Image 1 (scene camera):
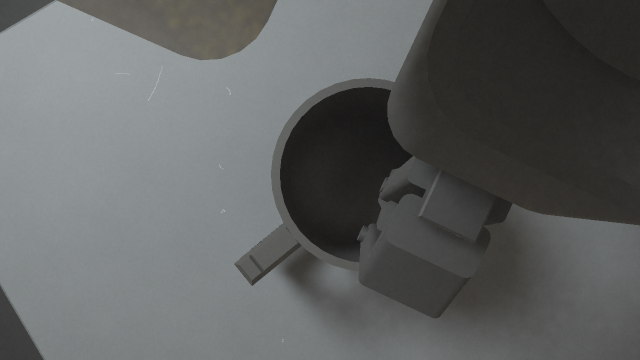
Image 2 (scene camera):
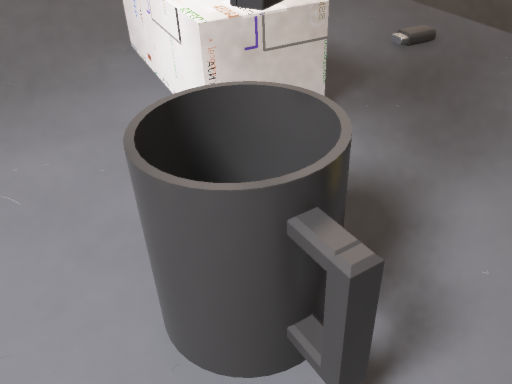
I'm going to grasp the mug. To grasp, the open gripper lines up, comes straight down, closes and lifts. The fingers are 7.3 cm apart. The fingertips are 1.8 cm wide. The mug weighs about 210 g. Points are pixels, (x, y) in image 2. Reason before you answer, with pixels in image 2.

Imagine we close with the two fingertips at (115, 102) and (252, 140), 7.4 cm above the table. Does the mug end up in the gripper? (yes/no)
Way in: clear.
The fingers overlap it by 1.3 cm from their tips.
Width at the pads: 0.9 cm
Once gripped, the pads press on it about 10° from head-on.
Weight: about 210 g
Center of mass: (253, 245), 4.2 cm horizontally from the middle of where it's gripped
The pads can hold that.
Answer: yes
